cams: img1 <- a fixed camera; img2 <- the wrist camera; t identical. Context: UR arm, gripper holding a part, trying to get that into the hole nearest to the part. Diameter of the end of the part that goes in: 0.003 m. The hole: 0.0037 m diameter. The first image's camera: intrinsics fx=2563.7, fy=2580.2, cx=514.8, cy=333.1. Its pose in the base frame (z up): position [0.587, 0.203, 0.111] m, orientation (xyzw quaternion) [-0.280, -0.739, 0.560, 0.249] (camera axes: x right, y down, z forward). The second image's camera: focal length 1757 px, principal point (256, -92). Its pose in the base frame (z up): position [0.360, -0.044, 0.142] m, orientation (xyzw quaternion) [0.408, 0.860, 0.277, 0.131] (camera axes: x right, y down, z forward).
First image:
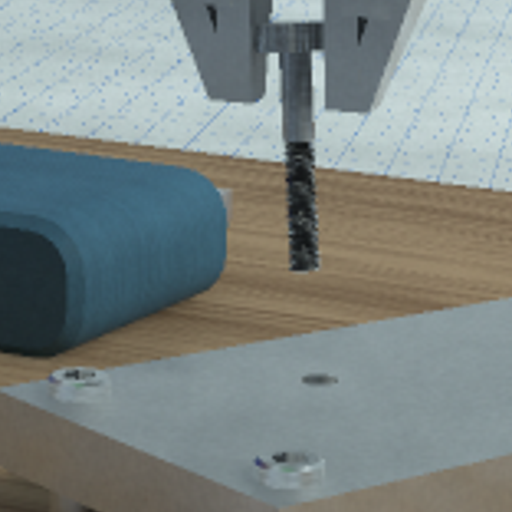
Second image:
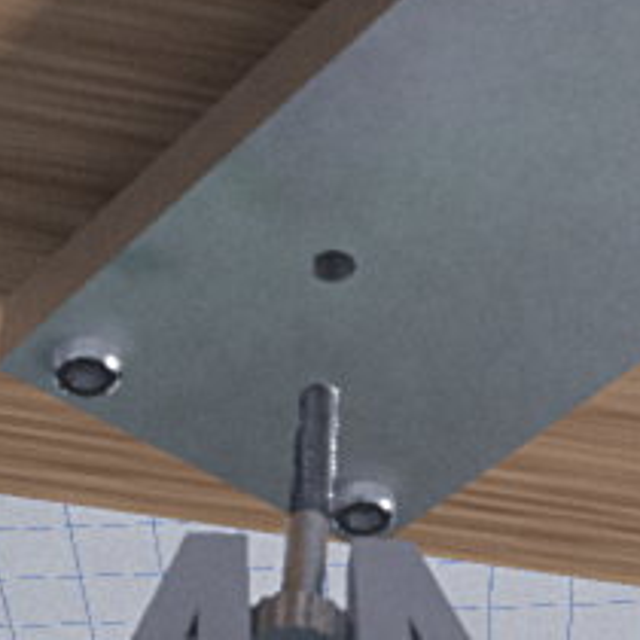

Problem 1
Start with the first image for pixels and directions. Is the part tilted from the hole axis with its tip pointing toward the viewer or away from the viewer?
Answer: Toward
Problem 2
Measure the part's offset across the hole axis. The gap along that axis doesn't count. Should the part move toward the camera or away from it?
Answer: away
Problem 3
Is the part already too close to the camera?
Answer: Yes
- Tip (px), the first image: (304, 269)
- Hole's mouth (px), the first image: (319, 380)
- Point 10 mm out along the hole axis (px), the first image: (322, 275)
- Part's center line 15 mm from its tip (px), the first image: (297, 105)
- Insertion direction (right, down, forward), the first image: [-0.05, 0.97, 0.25]
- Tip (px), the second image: (319, 394)
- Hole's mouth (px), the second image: (332, 266)
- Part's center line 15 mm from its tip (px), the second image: (304, 562)
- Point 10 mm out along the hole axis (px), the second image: (337, 367)
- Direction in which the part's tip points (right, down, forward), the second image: [0.10, -0.51, 0.85]
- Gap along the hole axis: 10.9 mm
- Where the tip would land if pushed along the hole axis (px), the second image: (315, 283)
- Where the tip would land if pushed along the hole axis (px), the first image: (300, 384)
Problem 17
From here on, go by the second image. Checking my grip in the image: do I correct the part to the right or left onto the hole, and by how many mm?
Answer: Right, 1.4 mm
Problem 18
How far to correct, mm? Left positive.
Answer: -1.4 mm
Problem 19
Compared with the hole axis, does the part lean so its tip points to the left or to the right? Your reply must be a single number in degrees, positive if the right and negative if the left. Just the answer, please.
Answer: 5.3
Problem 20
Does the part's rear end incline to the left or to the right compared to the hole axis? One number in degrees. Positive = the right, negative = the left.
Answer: -5.3
